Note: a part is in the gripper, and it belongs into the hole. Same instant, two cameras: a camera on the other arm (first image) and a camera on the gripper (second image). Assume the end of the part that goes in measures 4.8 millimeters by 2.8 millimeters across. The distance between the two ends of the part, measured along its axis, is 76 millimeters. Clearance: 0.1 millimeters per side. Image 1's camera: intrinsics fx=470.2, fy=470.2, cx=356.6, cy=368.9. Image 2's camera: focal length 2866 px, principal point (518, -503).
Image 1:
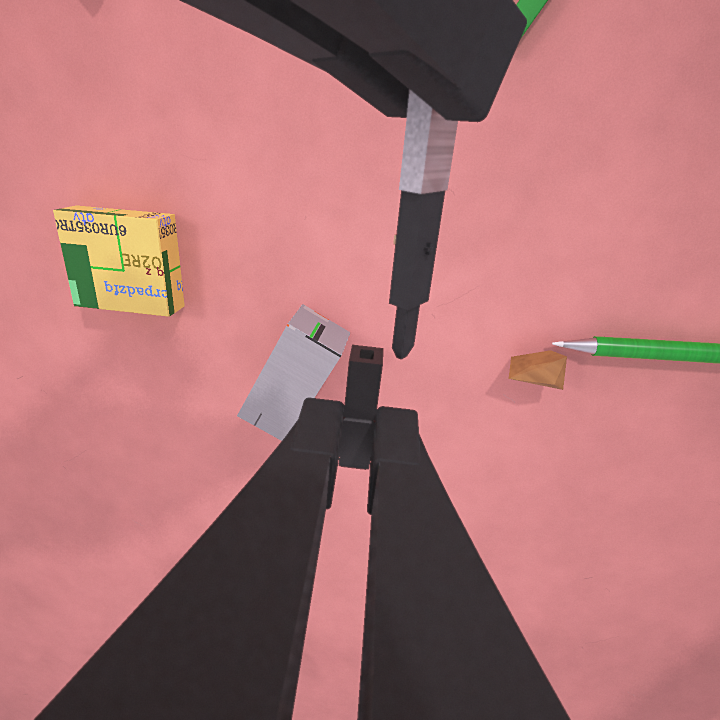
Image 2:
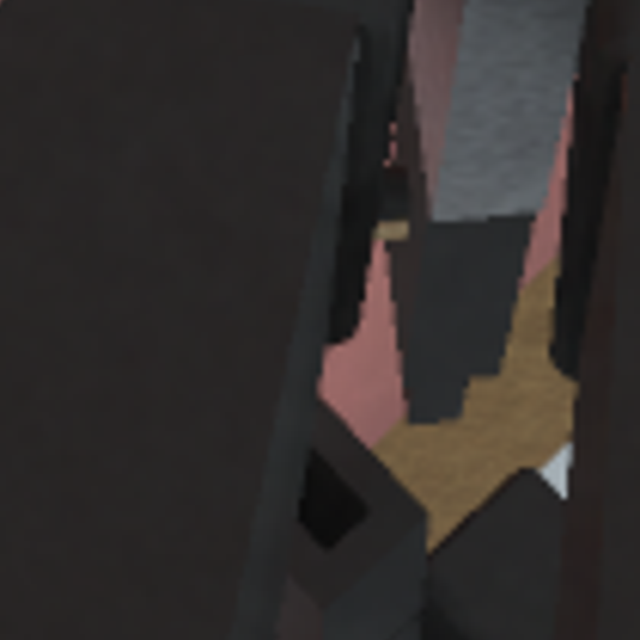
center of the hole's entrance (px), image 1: (366, 354)
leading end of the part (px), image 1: (401, 357)
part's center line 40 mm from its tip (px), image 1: (428, 152)
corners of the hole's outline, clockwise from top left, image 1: (360, 348), (374, 350), (373, 359), (359, 358)
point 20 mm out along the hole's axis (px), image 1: (377, 261)
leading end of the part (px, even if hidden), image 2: (425, 393)
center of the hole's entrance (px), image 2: (316, 495)
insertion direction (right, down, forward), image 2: [-0.05, 0.64, 0.77]
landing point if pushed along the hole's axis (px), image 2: (425, 395)
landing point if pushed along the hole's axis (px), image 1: (401, 358)

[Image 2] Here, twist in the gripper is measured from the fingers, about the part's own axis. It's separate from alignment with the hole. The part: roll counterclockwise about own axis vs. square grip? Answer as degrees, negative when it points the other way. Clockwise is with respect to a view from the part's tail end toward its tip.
15

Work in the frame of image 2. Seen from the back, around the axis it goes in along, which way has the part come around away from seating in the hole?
Clockwise

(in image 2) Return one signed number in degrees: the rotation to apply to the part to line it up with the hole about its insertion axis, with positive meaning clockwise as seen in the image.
-35

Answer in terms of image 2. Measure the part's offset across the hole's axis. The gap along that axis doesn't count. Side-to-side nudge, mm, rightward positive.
-5.3 mm

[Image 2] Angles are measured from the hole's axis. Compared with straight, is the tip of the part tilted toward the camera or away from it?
The tip is tilted 4° away from the camera.

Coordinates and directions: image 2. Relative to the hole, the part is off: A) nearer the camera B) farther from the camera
B

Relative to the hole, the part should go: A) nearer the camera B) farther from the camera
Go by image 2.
A

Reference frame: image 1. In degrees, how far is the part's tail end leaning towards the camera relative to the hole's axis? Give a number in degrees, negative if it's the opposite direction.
4

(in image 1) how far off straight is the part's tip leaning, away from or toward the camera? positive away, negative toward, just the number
+4°
